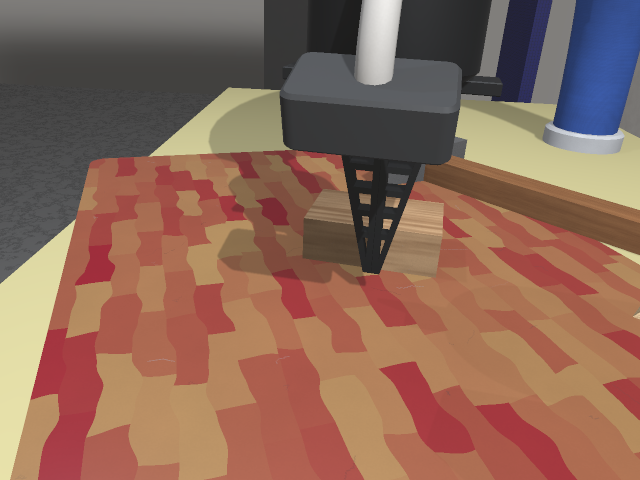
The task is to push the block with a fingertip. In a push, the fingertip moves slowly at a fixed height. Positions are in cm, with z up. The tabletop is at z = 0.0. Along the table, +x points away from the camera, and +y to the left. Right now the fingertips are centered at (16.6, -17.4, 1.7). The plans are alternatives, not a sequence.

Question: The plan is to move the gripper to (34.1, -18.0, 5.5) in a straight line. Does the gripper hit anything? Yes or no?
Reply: Yes

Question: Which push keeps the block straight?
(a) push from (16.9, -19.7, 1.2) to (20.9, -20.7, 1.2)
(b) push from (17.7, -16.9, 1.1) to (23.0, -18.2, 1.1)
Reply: (b)

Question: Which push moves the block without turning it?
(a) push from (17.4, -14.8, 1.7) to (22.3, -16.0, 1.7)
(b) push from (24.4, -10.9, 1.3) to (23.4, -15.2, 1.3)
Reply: (b)

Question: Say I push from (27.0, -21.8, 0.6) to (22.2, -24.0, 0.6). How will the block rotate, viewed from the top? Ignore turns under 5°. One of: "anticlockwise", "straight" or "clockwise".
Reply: clockwise

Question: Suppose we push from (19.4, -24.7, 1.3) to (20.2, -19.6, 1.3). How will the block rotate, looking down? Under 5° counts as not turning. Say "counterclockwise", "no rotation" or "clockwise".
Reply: clockwise
